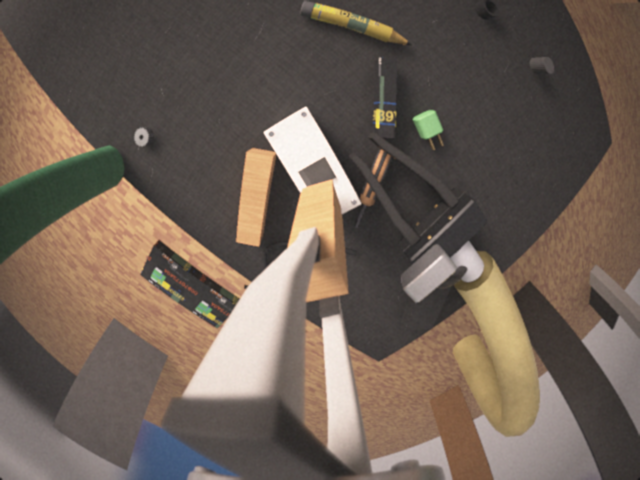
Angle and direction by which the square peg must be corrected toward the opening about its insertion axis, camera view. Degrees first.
11.8° counterclockwise

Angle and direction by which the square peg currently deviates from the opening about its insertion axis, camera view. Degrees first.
11.8° clockwise

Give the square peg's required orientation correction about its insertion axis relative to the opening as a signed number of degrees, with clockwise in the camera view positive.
-11.8°

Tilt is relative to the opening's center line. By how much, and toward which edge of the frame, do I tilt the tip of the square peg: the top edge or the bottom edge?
10.5° toward the bottom edge

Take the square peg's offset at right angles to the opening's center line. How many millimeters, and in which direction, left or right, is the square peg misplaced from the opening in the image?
3 mm, right

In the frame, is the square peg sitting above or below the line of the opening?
Below

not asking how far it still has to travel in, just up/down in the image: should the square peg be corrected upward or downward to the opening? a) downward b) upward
b

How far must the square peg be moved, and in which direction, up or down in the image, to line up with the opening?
16 mm up
